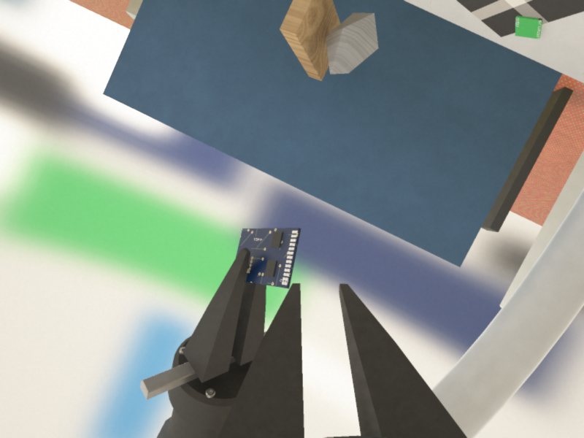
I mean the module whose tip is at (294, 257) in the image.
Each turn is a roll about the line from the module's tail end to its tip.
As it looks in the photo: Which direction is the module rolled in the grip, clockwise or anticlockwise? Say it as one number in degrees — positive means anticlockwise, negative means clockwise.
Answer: -23
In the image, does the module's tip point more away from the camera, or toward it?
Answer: toward
